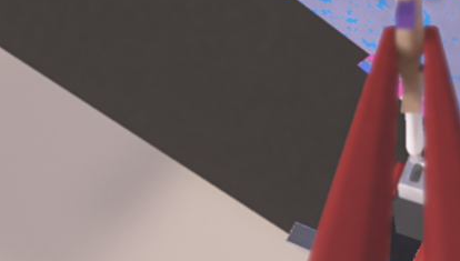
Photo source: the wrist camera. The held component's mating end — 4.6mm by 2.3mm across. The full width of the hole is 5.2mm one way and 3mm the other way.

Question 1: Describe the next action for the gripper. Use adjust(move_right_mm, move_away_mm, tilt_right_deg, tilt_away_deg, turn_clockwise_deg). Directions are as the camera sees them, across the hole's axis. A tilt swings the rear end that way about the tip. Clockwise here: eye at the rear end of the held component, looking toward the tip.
adjust(-0.1, 0.1, 0, 0, 14)
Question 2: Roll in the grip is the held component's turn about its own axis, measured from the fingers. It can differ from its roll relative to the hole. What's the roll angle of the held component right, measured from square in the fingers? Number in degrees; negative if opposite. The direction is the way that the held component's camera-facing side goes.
-4
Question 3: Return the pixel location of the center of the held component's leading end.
[415, 155]
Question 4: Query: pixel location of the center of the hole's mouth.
[416, 172]
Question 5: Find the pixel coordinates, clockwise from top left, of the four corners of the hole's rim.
[414, 161], [425, 164], [418, 182], [407, 179]
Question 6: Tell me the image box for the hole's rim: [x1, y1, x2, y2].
[407, 161, 425, 182]
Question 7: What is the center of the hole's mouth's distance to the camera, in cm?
12.3 cm
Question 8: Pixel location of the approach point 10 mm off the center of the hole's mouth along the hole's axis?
[415, 151]
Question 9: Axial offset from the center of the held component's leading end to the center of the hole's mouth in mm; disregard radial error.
8.4 mm
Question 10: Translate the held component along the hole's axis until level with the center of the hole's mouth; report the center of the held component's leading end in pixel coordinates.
[416, 172]
